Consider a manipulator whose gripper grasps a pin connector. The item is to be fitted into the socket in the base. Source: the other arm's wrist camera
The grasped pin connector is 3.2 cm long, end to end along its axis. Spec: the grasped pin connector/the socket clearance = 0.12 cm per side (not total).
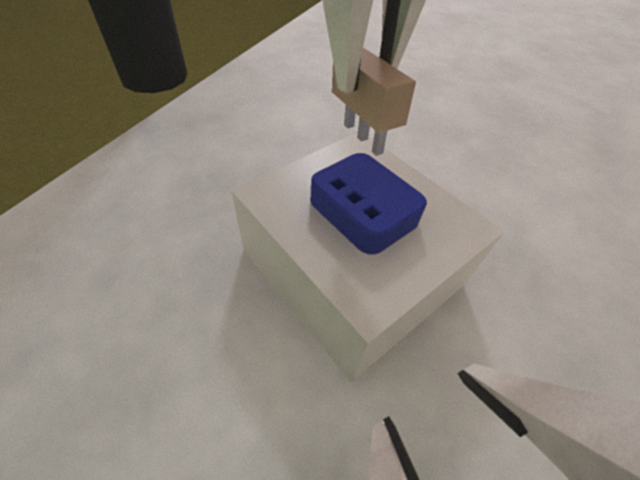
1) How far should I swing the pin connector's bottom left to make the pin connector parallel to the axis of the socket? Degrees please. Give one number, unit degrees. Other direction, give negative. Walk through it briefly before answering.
Bottom at [362, 138]
30 mm back along its center line: [371, 68]
If it were straight, that would be at [374, 70]
The difference has a component of 3.6 px left
At about 2.66 px/mm, that's 3.6 / 2.66 = 1.4 mm
Its top leans asin(1.4 / 30) = 3° that way, so its bottom points right
Answer: +3
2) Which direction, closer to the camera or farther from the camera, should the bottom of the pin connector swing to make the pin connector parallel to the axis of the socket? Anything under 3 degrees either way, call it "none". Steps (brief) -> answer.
If it were straight, the pin connector would be seen about 56° from end-on
It's seen about 58° from end-on
Its top leans 58 - 56 = 2° farther from the camera, so its bottom points closer to the camera
Answer: none
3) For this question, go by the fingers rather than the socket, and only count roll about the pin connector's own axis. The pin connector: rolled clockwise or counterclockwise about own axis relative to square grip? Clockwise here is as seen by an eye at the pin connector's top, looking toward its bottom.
Clockwise
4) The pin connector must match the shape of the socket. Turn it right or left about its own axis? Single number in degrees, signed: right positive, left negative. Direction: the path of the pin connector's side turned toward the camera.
+12
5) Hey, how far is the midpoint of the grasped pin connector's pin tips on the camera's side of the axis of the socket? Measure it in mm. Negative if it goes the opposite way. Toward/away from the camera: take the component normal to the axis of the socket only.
-11.6
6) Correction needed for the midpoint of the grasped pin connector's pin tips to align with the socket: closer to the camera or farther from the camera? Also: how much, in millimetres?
11.6 mm closer
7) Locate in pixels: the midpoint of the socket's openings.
[354, 197]
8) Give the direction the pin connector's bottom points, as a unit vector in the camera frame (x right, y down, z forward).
[0.00, 0.66, 0.75]
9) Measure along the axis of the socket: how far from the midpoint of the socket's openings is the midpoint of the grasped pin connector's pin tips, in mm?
25.0 mm
